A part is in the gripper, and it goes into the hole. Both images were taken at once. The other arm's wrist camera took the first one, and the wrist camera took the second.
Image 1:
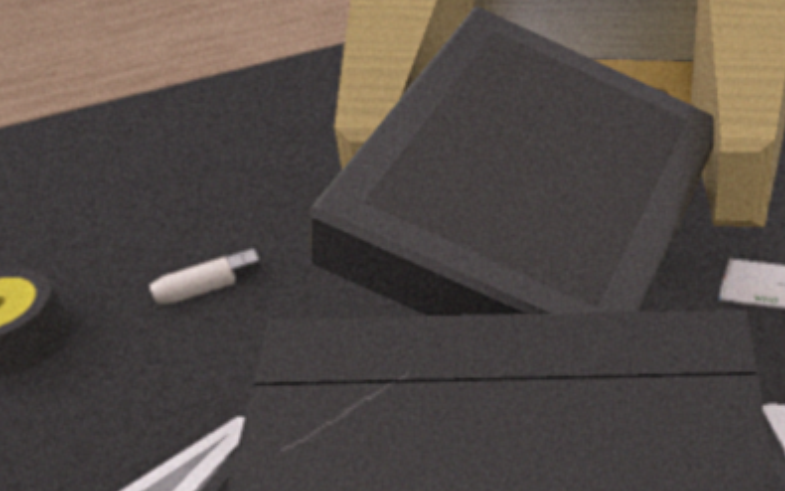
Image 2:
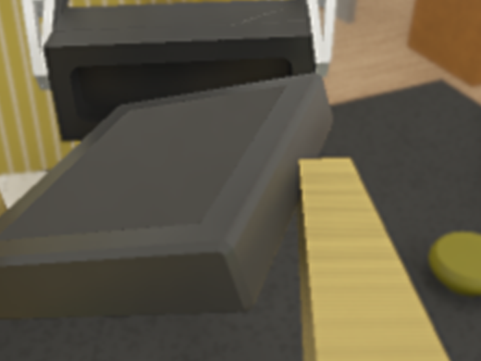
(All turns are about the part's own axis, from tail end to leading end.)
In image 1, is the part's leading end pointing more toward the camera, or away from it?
toward
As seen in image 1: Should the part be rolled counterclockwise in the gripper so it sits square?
yes
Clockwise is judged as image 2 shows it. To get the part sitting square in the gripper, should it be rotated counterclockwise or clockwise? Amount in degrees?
clockwise, 16 deg
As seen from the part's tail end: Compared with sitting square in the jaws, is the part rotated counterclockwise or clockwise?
counterclockwise
